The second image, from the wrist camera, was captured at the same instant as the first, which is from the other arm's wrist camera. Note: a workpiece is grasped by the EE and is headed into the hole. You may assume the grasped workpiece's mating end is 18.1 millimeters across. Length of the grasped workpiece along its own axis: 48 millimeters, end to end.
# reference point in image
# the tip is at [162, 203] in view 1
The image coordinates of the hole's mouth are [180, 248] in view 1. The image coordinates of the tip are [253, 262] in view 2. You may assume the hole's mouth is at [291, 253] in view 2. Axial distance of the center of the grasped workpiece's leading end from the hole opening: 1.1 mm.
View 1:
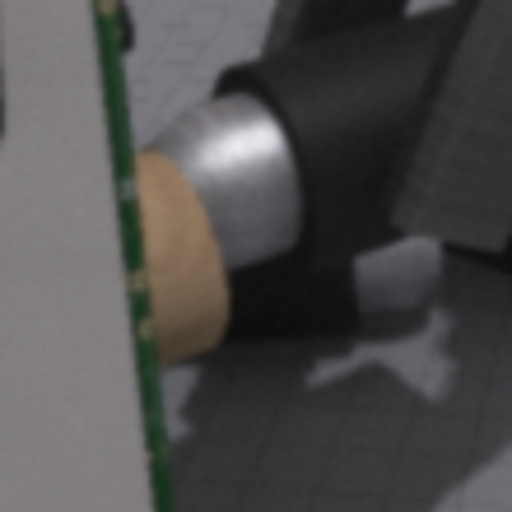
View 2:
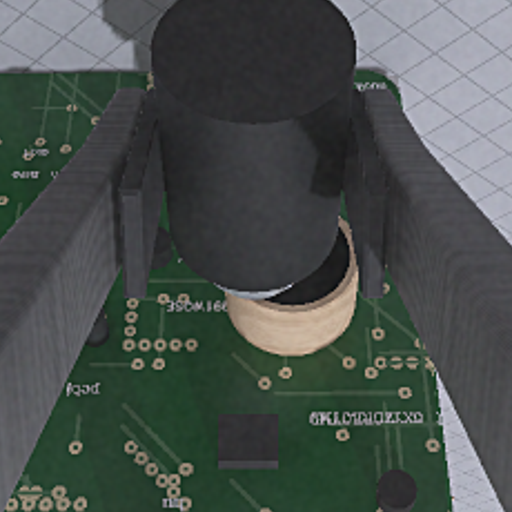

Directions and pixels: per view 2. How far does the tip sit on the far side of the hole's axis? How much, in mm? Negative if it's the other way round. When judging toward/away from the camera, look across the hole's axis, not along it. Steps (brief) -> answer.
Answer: View 2: tip at [253, 262], hole at [291, 253]
View 1: tip at [162, 203], hole at [180, 248]
Let g be the gap along the axis, d the offset away from view 2's camera, and s the offset to the right in view 2
s ≈ -5.9 mm
In view 2 it looks -1.7 mm out along the axis: 0.53 g + 0.84 d + 0.03 s = -1.7
In view 1 it looks -0.3 mm out along the axis: 0.94 g - 0.18 d + 0.3 s = -0.3
Solving: g = 1.1 mm, d = -2.5 mm
Final answer: -2.5

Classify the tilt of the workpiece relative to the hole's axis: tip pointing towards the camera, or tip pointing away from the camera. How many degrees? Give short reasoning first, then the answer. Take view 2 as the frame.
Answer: Tip at [253, 262]
30 mm back along its center line: [253, 140]
If it were straight, that would be at [250, 142]
The difference has a component of 1.8 px away from the camera
At about 5.9 px/mm, that's 1.8 / 5.9 = 0.3 mm
Its rear end leans asin(0.3 / 30) = 1° that way, so its tip points towards the camera
Final answer: 1° towards
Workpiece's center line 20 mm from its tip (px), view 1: [322, 152]
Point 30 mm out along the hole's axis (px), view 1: [416, 165]
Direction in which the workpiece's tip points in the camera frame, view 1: [-0.85, 0.22, -0.47]
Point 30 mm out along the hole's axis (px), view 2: [294, 133]
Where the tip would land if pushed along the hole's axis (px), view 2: [253, 266]
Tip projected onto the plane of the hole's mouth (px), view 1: [153, 206]
